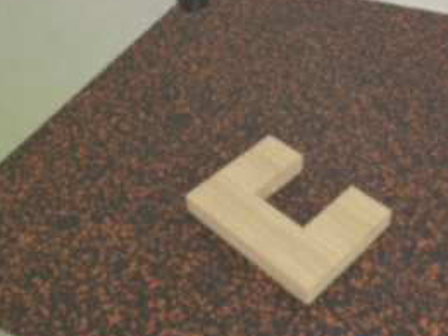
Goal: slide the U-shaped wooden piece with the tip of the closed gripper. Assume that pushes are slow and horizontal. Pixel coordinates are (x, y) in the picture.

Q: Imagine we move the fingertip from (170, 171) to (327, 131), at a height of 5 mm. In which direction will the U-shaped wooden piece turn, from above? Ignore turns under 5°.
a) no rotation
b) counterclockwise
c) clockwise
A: c
